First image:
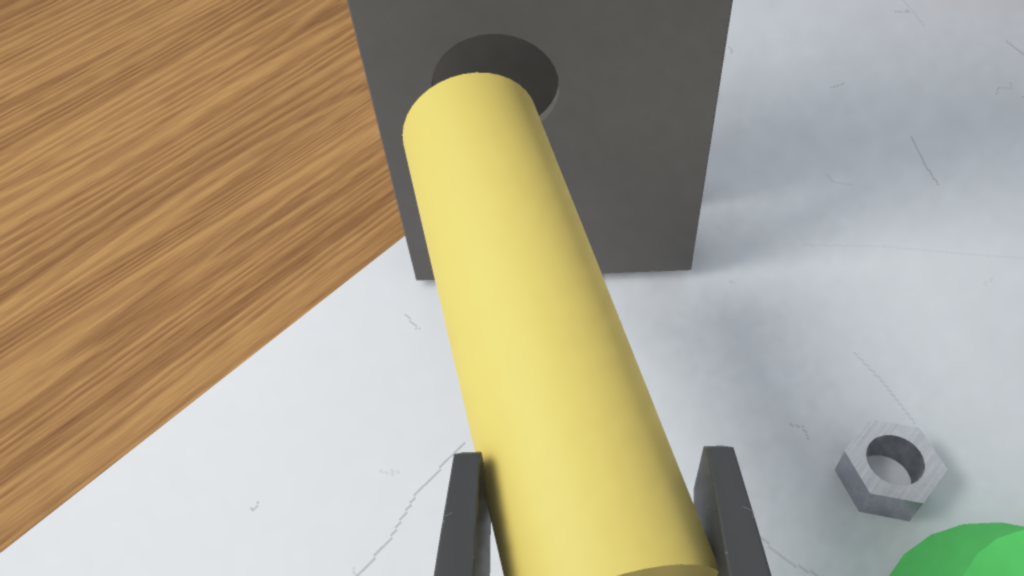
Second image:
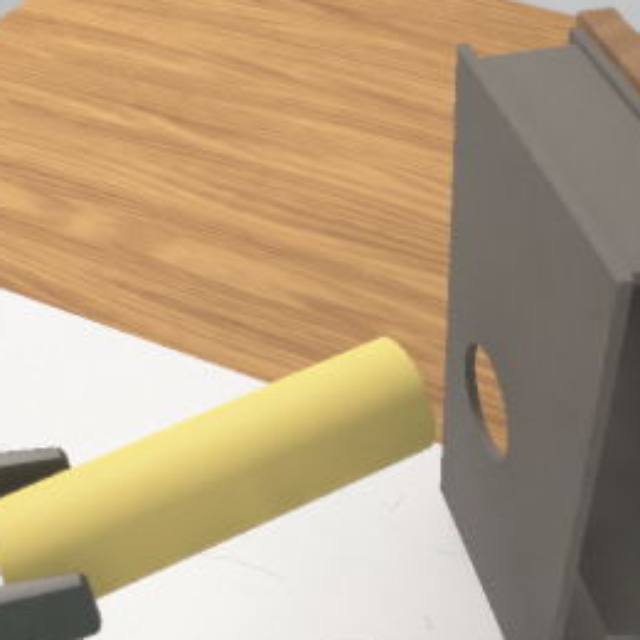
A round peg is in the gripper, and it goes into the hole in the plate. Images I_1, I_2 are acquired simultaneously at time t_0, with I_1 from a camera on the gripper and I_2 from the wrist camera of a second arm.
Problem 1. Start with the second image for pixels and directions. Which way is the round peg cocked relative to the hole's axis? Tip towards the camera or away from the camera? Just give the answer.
away

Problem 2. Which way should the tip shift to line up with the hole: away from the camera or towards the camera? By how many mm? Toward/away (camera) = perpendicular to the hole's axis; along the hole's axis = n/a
away, 0.5 mm

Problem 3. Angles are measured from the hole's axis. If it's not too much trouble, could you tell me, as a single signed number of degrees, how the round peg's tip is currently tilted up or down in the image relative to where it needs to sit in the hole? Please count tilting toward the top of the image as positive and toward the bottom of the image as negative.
+10°

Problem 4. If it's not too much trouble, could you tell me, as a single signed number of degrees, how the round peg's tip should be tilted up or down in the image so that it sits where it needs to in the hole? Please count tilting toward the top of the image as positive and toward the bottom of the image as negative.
-10°
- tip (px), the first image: (470, 130)
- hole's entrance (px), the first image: (495, 88)
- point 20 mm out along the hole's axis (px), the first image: (493, 148)
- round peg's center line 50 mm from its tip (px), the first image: (528, 315)
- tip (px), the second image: (403, 393)
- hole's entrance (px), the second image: (485, 402)
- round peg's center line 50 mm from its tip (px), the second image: (210, 478)
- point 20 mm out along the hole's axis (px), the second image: (405, 420)
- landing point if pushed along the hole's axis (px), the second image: (480, 376)
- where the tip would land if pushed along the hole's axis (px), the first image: (473, 73)
